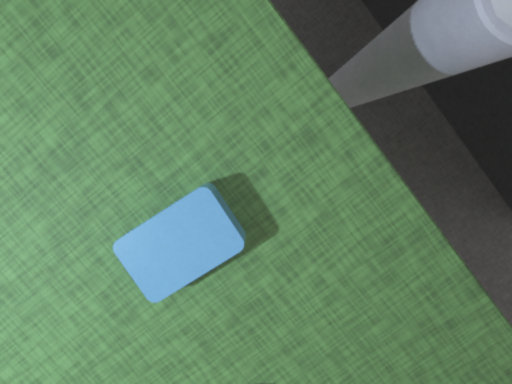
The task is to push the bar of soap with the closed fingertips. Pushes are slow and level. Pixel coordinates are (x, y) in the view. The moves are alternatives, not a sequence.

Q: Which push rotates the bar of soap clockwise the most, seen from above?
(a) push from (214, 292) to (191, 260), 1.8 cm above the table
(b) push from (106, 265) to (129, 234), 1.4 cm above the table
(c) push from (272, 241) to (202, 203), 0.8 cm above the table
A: (b)

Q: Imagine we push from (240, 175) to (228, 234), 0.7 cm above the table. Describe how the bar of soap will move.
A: It slides, and turns clockwise by about 20° (seen from above).

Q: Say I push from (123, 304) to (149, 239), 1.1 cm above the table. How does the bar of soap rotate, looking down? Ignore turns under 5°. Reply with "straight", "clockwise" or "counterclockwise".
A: clockwise

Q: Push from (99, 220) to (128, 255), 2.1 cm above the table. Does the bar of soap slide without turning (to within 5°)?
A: No

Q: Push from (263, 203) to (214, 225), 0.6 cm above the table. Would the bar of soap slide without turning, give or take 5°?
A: Yes.

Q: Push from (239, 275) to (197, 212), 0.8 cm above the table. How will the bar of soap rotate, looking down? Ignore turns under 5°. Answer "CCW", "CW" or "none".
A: CCW

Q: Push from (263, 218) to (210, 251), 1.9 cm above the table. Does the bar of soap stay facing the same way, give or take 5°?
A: No.

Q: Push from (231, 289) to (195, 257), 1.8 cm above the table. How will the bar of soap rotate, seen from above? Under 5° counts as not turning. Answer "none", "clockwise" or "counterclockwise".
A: none
